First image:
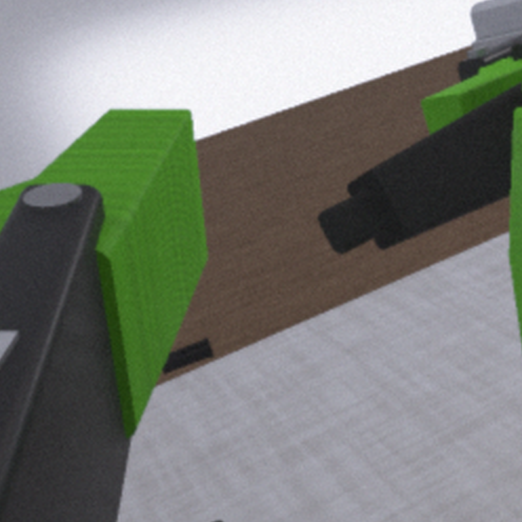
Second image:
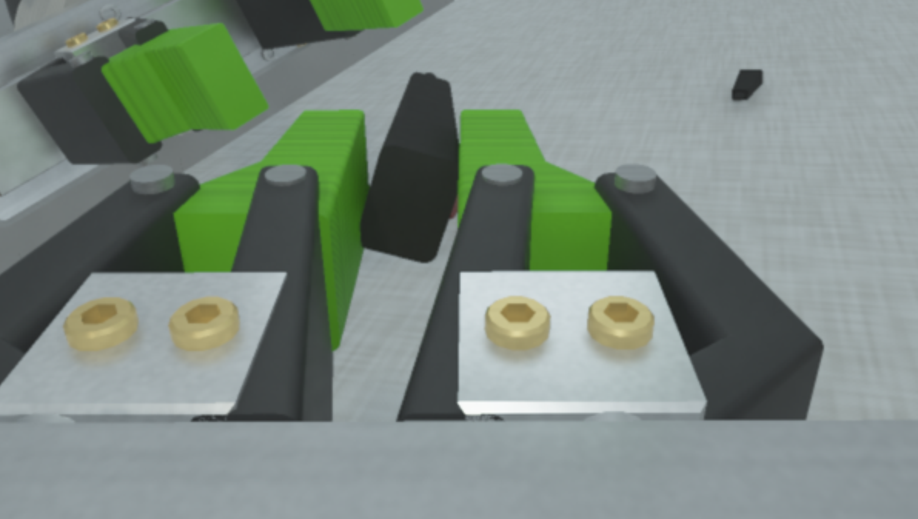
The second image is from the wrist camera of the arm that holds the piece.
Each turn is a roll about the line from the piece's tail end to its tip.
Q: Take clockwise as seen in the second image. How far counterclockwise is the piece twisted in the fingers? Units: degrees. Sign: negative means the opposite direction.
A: -17.1
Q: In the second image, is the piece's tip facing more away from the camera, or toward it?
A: away
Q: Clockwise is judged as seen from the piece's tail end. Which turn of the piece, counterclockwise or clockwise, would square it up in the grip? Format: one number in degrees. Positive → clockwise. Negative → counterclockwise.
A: -17.1
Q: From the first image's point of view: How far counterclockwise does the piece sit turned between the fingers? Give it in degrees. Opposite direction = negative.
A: 17.1
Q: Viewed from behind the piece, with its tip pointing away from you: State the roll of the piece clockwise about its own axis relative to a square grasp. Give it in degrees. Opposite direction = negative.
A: 17.1
